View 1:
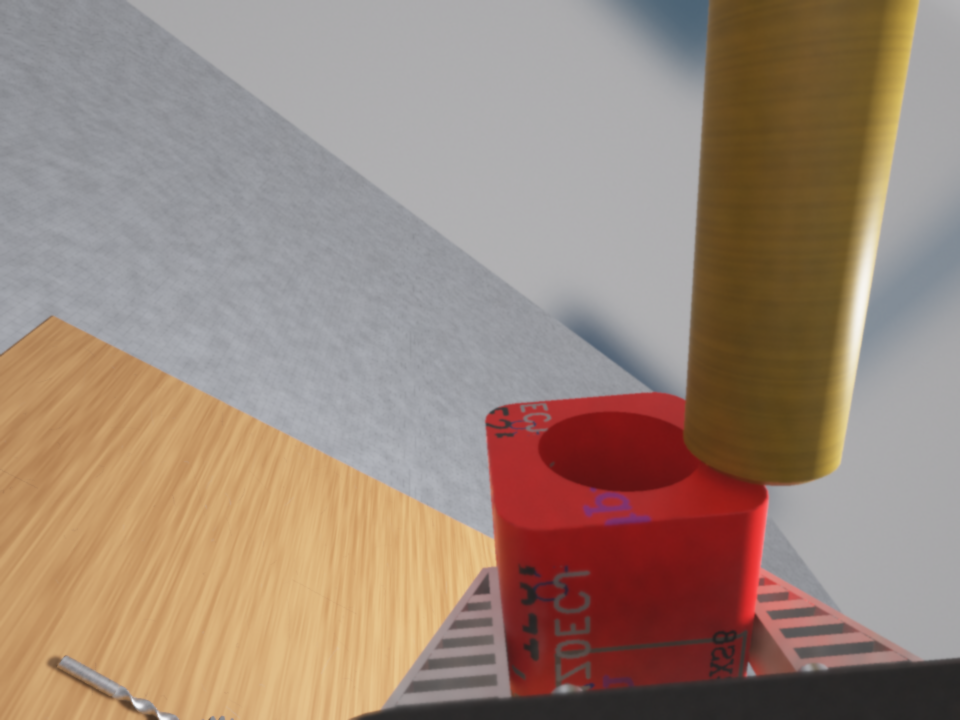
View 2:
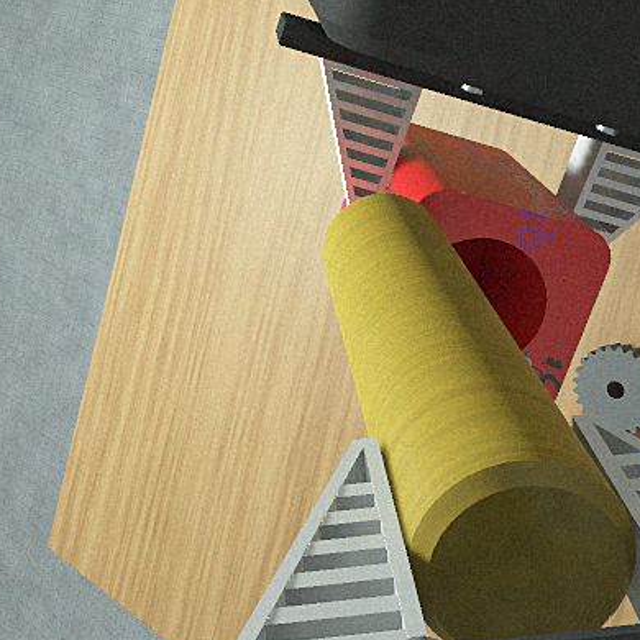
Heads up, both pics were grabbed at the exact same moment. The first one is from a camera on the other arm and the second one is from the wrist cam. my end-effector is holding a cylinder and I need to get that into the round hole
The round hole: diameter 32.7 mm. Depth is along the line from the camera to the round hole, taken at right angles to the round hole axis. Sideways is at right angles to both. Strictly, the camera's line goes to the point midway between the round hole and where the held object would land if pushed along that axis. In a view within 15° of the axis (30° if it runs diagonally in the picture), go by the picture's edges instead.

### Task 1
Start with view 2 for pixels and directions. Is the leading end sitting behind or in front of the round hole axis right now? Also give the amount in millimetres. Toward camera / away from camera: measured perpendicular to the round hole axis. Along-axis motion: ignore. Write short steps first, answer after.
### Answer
View 2: leading end at [381, 248], round hole at [477, 304]
View 1: leading end at [757, 452], round hole at [616, 446]
Let g be the gap along the axis, d the offset away from view 2's camera, and s the offset to the right in view 2
s ≈ -13.2 mm
In view 2 it looks -21.1 mm out along the axis: 0.47 g + 0.88 d + 0.05 s = -21.1
In view 1 it looks 0.3 mm out along the axis: 0.87 g + 0.24 d - 0.43 s = 0.3
Solving: g = 0.3 mm, d = -23.4 mm
So: In front, 23.4 mm
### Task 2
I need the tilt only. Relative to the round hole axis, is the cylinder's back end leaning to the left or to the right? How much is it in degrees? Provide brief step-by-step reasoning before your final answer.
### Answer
Leading end at [381, 248]
50 mm back along its center line: [427, 351]
If it were straight, that would be at [427, 351]
The difference has a component of 0.0 px to the left
At about 5.71 px/mm, that's 0.0 / 5.71 = 0.0 mm
Its back end leans asin(0.0 / 50) = 0° that way
So: 0°
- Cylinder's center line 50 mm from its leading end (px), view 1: [786, 188]
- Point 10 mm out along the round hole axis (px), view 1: [617, 402]
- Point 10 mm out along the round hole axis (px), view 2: [489, 323]
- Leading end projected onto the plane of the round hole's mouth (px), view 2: [381, 247]
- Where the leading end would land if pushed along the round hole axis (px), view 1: [757, 452]
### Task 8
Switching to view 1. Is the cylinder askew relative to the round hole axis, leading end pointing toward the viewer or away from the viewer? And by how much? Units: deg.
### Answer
0°
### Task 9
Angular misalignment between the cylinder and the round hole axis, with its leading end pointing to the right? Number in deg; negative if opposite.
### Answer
0
